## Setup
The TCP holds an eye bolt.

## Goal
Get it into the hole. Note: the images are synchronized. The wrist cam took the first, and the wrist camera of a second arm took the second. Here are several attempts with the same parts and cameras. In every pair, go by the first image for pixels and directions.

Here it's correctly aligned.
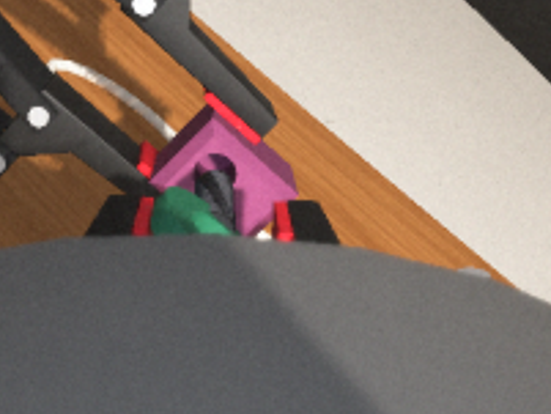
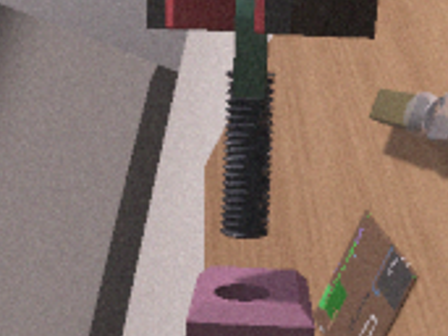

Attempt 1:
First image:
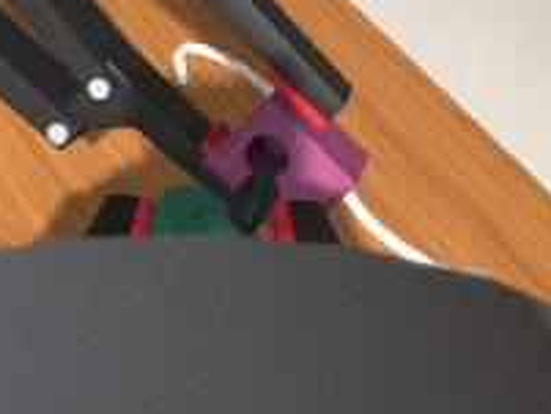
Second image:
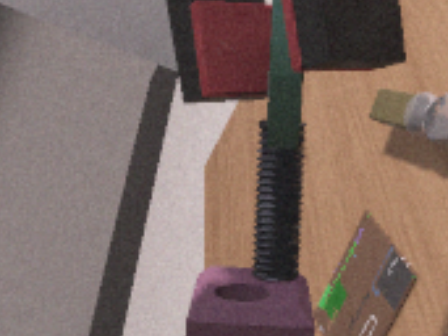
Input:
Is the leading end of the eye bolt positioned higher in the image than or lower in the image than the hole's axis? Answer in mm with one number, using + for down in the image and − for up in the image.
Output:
6.6

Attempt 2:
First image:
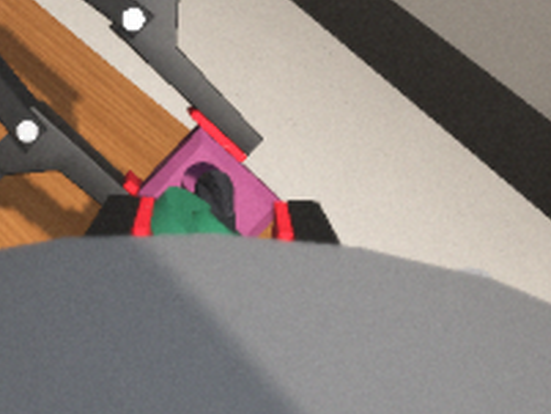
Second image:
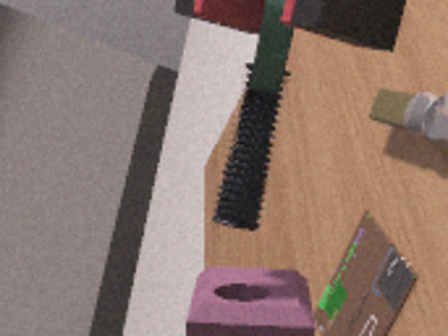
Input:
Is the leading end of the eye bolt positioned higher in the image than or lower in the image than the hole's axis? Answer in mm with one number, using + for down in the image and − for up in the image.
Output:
-0.3

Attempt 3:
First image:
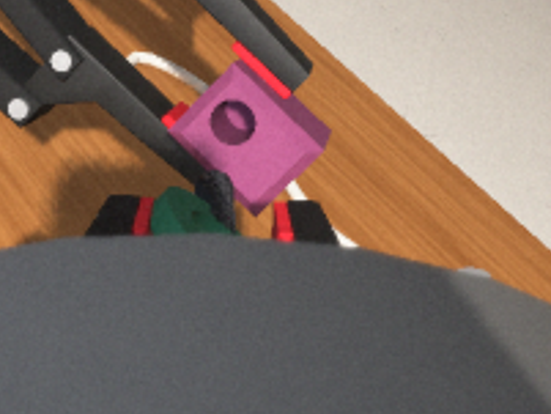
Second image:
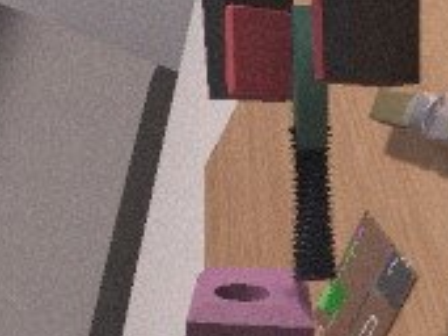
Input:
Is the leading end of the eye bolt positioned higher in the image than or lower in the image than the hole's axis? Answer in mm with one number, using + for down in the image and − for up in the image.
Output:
13.3
